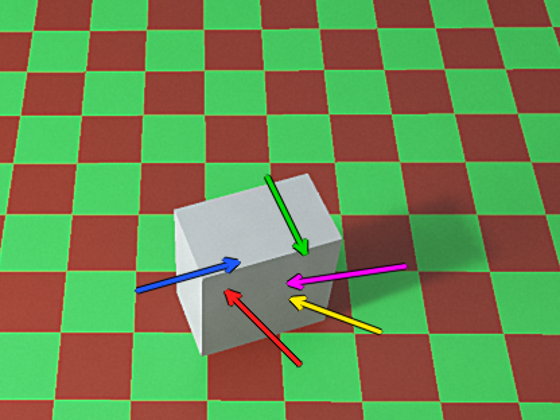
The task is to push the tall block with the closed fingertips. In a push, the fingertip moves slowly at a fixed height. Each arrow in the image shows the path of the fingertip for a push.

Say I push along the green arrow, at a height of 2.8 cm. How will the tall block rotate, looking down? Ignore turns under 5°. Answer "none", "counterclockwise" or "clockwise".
clockwise

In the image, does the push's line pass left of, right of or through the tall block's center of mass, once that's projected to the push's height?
Right of it
